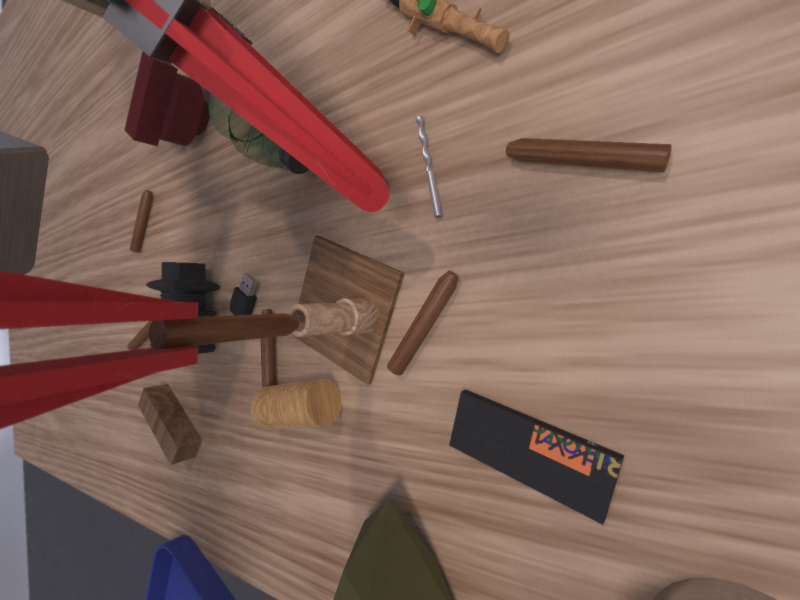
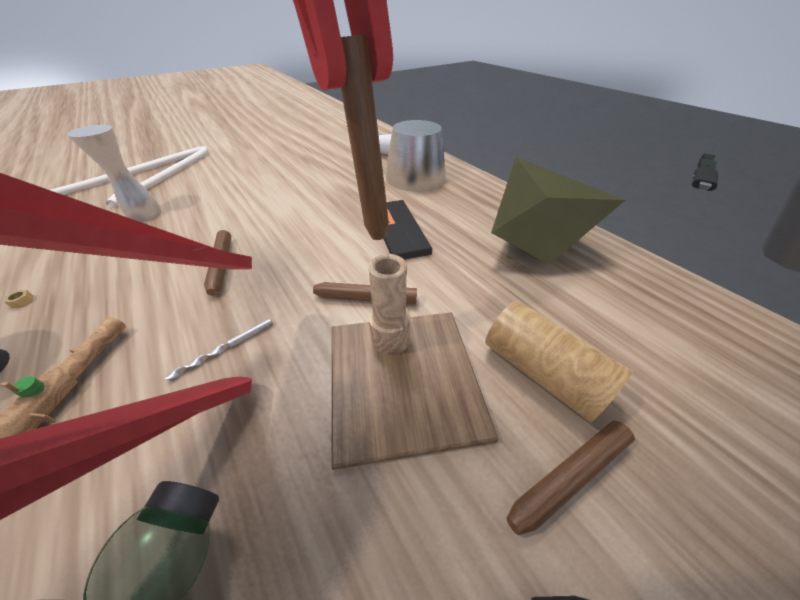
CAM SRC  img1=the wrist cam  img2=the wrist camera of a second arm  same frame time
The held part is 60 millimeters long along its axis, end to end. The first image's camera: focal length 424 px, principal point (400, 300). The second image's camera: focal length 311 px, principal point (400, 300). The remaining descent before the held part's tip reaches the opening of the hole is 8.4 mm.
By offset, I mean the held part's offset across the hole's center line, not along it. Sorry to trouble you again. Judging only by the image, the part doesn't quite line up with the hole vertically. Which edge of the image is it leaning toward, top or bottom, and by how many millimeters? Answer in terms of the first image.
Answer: Bottom, 1 mm
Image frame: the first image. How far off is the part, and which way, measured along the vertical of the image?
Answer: 1 mm toward the bottom
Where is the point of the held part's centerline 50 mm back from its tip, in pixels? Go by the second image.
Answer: (356, 82)
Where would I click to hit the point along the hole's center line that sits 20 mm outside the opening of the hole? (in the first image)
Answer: (259, 323)
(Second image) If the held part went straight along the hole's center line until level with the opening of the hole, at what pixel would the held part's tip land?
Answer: (379, 254)
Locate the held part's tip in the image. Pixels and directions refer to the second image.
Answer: (378, 236)
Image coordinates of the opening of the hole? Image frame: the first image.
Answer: (297, 320)
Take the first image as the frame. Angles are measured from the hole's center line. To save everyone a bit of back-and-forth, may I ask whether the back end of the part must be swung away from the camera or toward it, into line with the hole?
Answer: Away
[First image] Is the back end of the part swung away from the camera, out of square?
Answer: No
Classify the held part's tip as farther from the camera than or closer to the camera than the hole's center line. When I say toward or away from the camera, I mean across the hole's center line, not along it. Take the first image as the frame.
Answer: closer
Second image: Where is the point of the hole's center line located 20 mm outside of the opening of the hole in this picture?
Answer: (385, 220)
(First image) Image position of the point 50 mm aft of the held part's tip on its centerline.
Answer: (188, 331)
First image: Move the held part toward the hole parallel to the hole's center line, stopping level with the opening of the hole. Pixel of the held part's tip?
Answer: (309, 322)
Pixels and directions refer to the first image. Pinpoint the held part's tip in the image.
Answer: (294, 323)
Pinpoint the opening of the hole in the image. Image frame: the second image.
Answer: (387, 265)
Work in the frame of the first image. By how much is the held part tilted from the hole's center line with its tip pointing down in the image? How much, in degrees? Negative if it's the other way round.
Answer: 0
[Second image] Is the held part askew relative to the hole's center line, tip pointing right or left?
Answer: right
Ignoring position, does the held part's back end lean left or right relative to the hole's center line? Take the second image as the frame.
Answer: left
